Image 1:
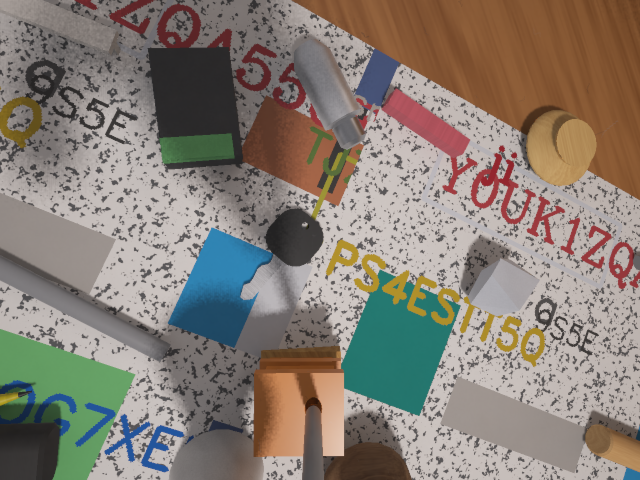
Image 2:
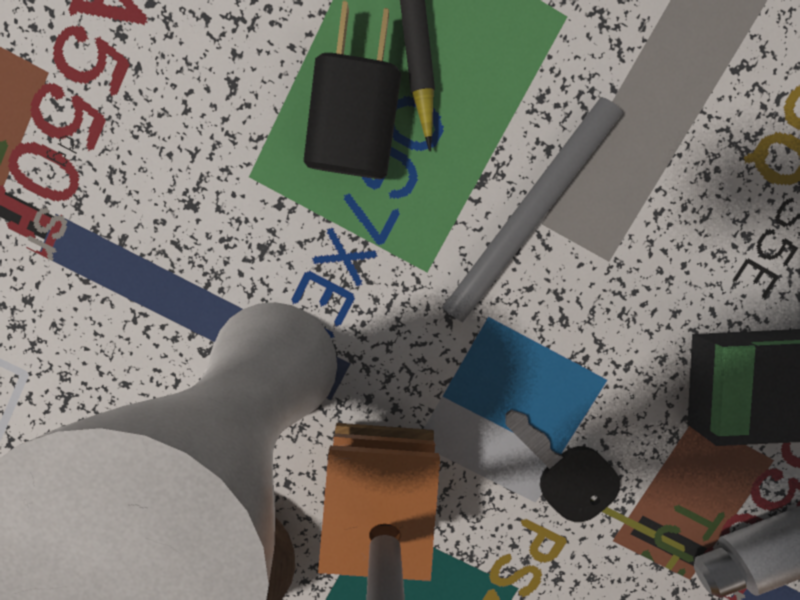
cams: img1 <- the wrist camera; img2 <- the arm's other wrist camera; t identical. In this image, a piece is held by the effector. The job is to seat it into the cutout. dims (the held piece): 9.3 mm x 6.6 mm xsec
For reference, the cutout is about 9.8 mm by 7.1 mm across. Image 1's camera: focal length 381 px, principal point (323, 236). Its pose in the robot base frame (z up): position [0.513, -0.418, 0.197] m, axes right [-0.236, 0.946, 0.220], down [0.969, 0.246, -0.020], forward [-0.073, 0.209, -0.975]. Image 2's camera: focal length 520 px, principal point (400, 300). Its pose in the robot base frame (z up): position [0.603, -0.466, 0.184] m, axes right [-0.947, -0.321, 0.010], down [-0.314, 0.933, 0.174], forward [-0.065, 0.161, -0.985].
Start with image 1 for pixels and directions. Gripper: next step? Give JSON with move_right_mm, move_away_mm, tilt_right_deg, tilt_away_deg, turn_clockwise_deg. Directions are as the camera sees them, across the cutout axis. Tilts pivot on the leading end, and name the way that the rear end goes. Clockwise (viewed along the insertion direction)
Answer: {"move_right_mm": 0.1, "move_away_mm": 0.0, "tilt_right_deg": 0, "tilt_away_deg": 0, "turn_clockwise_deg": 0}
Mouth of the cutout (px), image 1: (313, 409)
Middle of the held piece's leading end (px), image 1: (313, 417)
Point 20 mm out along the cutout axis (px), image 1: (313, 432)
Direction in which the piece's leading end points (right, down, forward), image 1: [-0.02, 0.03, 1.00]
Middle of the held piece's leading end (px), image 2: (385, 546)
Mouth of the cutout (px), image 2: (385, 535)
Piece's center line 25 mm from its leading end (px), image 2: (385, 591)
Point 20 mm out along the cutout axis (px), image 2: (384, 567)
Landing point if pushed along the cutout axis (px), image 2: (385, 535)
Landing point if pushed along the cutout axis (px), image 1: (313, 409)
